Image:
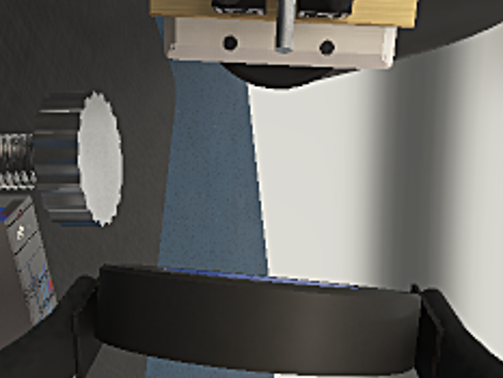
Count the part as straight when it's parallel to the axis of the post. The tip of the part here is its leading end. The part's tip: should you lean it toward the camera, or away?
away
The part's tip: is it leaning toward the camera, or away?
toward
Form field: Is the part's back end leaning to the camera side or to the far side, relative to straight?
The back end leans 3° to the far side.
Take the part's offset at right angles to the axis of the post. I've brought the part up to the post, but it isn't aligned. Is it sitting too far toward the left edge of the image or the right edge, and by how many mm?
The left edge, 1.8 mm
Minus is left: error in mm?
-1.8 mm
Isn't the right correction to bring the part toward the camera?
No
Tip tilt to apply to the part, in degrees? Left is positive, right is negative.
+2°
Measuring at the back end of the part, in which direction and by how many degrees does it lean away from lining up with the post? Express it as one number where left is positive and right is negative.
+2°
